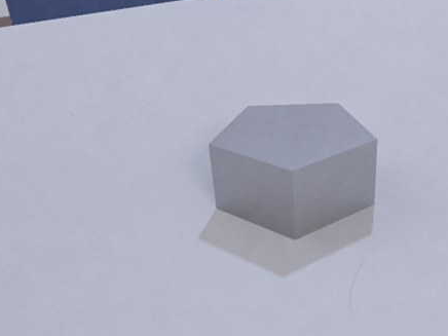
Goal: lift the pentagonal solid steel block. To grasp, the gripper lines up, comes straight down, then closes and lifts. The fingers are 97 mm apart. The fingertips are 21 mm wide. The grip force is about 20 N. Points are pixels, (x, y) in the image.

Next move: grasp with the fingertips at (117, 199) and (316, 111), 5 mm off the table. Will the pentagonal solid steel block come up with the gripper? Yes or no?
No
